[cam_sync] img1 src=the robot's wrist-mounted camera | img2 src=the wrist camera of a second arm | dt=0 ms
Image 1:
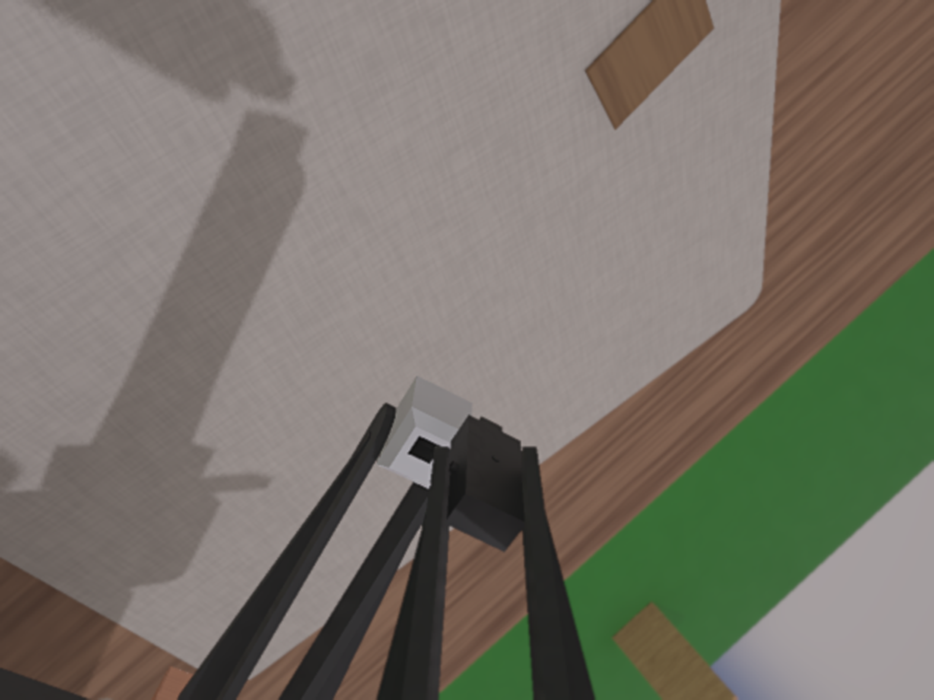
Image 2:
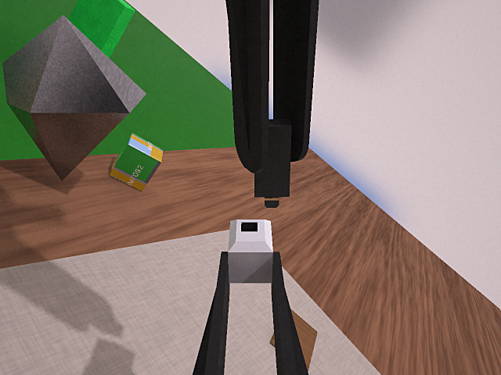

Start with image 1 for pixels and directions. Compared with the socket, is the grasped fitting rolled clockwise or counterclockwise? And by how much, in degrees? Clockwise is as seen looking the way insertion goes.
1 degree clockwise

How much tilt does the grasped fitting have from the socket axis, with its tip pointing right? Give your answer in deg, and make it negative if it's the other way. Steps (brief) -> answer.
Tip at (485, 426)
30 mm back along its center line: (485, 516)
If it were straight, that would be at (485, 521)
The difference has a component of 0.6 px left
At about 5.67 px/mm, that's 0.6 / 5.67 = 0.1 mm
Its tail end leans asin(0.1 / 30) = 0° that way
So: 0

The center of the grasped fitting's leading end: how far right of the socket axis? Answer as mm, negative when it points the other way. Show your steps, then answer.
Tip at (485, 426), socket at (424, 449)
Gap along the axis ≈ 0.8 mm
Pushed straight in, it lands at (485, 424)
Its miss has a component of 59.5 px right
Scale that way ≈ 4.65 px/mm
Offset = 59.5 / 4.65 = 12.8 mm
So: 12.8

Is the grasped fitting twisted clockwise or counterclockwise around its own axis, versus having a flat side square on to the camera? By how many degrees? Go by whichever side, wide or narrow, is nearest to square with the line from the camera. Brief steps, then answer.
Across its tip, its midline runs from (478, 422) to (493, 430)
Square to the camera, that would run from (476, 426) to (494, 426)
So it's rolled about 31° clockwise
So: 31 degrees clockwise

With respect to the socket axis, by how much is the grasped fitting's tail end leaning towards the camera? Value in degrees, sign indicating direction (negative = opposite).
2

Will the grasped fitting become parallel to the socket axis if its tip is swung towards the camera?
Yes

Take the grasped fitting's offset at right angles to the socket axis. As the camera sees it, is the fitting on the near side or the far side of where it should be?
the near side

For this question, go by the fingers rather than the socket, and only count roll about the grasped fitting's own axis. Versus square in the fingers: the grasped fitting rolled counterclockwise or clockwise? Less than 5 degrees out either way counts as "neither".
Clockwise
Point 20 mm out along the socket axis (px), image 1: (417, 510)
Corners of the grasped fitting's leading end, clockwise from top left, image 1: (482, 416), (497, 424), (488, 436), (473, 429)
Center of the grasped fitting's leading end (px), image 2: (271, 205)
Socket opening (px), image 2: (249, 226)
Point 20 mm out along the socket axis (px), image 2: (249, 176)
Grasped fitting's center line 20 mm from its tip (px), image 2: (271, 155)
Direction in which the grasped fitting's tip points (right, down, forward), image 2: [0.02, 0.87, 0.48]
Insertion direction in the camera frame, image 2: [0.00, 0.86, 0.51]
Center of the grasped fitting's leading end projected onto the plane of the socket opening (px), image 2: (271, 207)
